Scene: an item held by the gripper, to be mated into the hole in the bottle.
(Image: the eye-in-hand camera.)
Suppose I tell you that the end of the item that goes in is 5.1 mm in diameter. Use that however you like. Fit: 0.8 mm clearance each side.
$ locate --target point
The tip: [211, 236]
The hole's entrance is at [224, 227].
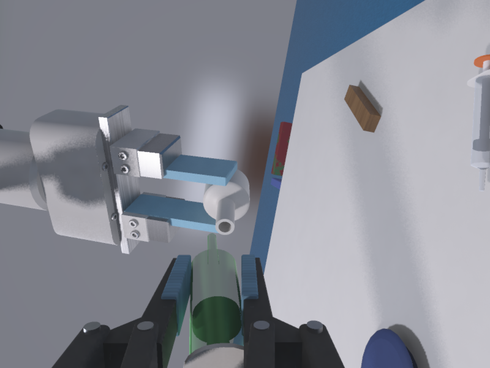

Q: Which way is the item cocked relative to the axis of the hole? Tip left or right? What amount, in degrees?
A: Left, 6°
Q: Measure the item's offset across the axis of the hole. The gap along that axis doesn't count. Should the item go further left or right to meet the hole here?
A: right
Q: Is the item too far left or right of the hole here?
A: left
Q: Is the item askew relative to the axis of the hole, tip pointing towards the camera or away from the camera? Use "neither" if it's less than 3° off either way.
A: neither
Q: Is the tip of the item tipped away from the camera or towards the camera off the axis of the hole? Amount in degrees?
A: Away, 1°
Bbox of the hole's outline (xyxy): [218, 221, 231, 232]
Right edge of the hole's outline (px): [231, 227]
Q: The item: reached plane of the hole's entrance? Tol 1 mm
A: No
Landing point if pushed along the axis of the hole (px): [213, 224]
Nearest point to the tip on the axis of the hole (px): [224, 239]
